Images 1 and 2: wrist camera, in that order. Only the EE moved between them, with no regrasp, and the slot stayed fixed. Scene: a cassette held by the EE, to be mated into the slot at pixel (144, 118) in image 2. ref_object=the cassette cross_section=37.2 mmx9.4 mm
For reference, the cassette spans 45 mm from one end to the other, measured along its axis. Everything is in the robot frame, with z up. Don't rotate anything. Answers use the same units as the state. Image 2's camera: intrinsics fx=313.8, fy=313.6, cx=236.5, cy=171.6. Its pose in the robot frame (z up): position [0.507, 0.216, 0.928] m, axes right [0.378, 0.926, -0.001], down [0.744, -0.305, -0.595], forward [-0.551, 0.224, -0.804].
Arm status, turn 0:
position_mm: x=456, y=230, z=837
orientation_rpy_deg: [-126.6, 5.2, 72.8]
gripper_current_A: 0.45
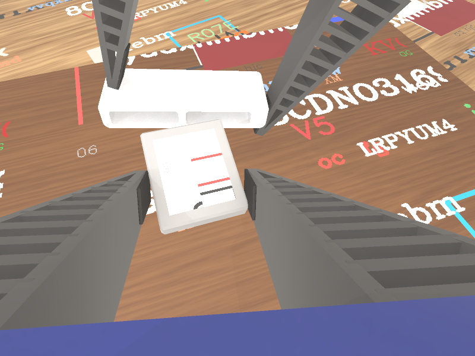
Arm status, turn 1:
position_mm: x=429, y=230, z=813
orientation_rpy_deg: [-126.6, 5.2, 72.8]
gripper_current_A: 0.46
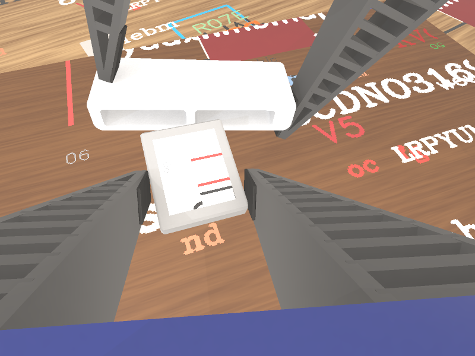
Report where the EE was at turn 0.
x=456, y=230, z=837
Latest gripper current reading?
0.46 A
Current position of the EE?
x=429, y=230, z=813
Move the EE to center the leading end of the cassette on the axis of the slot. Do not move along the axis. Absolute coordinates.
x=424, y=214, z=815
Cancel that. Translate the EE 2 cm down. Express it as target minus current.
x=0, y=0, z=-20
